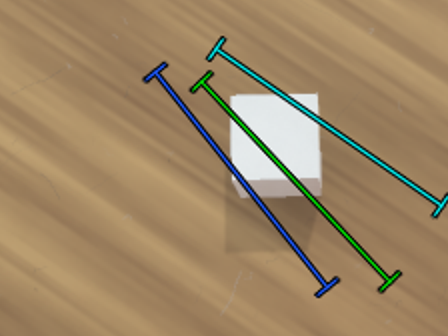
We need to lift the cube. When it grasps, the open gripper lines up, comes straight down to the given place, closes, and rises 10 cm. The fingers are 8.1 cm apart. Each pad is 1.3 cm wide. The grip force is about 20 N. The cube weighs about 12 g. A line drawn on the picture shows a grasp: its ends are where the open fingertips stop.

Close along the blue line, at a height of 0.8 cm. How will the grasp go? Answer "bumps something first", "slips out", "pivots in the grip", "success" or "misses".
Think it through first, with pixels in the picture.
Open fingertips: (155, 72) and (327, 287)
Way in: clear.
The fingers overlap it by 1.6 cm from their tips.
They meet a corner or a slope.
That's too steep for friction to hold.
Answer: slips out
